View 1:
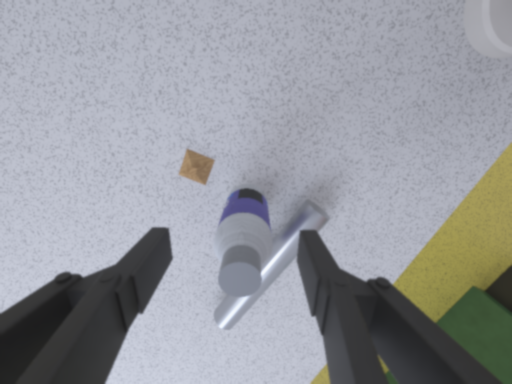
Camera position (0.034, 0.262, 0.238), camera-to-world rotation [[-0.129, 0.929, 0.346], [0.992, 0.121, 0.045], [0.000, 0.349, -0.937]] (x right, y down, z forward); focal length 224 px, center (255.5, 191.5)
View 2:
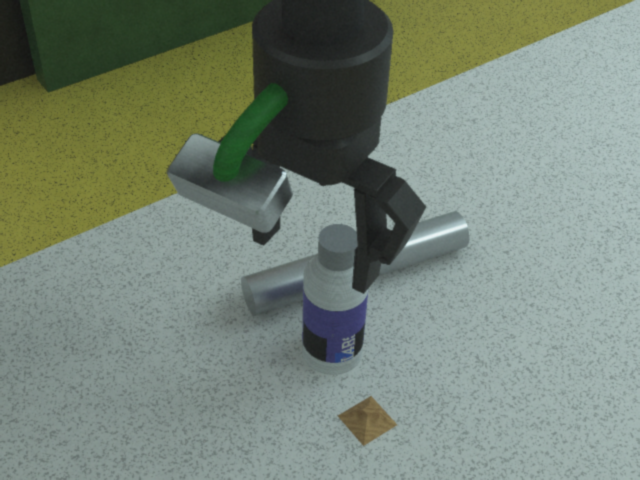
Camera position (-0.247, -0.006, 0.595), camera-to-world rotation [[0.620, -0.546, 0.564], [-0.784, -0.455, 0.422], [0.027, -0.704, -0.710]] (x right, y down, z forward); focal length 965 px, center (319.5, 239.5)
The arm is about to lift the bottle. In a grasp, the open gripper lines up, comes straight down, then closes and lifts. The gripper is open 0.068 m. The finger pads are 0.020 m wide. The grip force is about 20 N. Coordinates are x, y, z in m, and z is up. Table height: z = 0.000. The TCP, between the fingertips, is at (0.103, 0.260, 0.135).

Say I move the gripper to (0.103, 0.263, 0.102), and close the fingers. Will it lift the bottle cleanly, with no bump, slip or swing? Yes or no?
No

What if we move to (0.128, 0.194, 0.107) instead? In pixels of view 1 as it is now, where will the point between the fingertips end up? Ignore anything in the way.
(138, 241)

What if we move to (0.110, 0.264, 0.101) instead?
(245, 225)

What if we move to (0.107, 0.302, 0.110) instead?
(301, 235)
